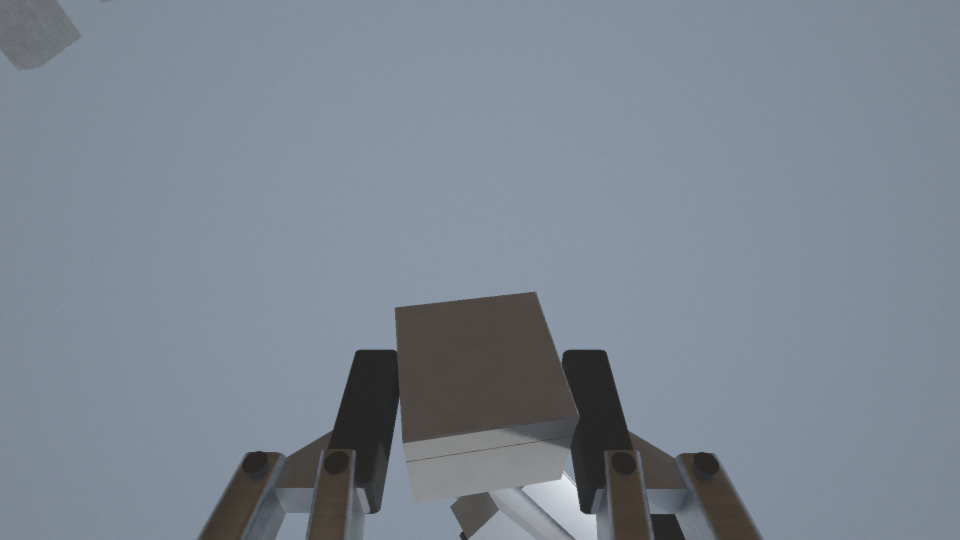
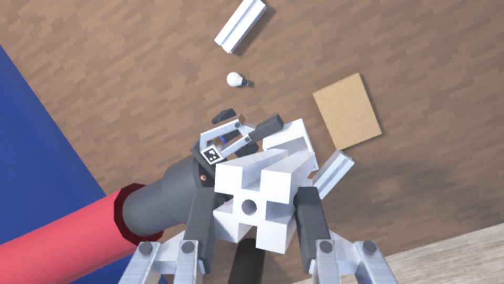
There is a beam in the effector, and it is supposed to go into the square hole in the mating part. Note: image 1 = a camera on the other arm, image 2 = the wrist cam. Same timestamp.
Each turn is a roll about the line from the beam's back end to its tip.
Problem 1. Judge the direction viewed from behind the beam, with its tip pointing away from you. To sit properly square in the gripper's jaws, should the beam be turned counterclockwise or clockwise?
Counterclockwise

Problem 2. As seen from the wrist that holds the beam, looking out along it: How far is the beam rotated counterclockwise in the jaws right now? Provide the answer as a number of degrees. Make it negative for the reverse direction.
-5

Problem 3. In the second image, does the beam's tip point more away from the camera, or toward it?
Away
